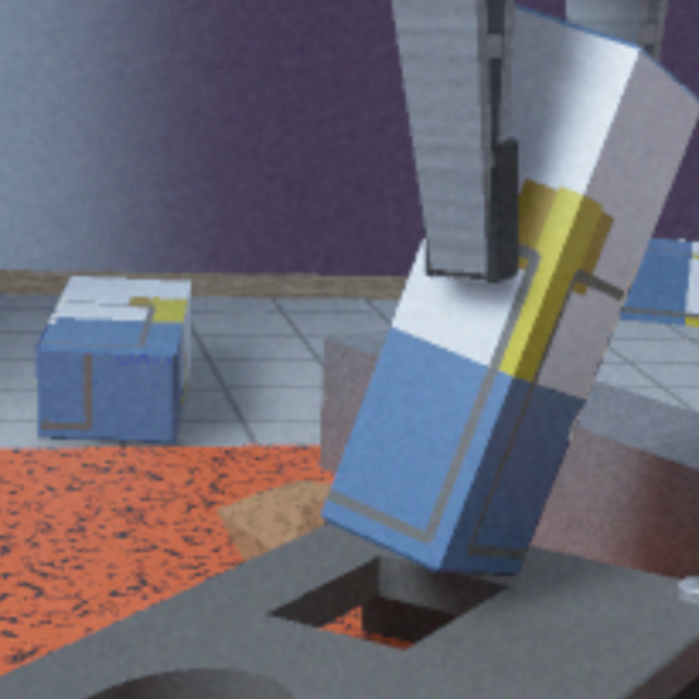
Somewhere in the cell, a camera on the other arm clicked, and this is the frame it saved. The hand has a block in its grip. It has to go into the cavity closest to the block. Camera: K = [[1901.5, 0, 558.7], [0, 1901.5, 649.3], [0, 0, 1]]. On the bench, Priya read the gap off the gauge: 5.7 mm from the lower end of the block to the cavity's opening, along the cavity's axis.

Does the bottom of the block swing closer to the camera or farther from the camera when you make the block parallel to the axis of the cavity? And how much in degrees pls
farther, 11°

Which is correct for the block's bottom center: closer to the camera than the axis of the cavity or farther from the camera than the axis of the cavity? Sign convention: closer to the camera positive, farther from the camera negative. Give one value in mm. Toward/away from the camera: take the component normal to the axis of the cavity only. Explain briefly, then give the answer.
Bottom at (421, 549), cavity at (391, 599)
Gap along the axis ≈ 5.7 mm
Pushed straight in, it lands at (419, 588)
Its miss has a component of 12.8 px farther from the camera
Scale that way ≈ 2.52 px/mm
Offset = 12.8 / 2.52 = 5.1 mm
Final answer: -5.1

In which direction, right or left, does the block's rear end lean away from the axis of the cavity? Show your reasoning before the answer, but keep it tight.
Bottom at (421, 549)
50 mm back along its center line: (553, 206)
If it were straight, that would be at (440, 183)
The difference has a component of 116.4 px right
At about 7.59 px/mm, that's 116.4 / 7.59 = 15.3 mm
Its rear end leans asin(15.3 / 50) = 18° that way, so its bottom points left
Final answer: right

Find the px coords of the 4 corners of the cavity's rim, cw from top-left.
(265, 614), (380, 555), (510, 586), (405, 650)

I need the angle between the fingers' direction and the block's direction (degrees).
23°

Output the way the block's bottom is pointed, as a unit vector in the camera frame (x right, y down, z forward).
[-0.37, 0.92, 0.15]

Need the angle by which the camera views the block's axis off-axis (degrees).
82°

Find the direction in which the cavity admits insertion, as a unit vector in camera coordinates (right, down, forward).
[-0.08, 0.93, 0.37]

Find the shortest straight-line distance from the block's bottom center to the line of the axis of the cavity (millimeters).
6.3 mm
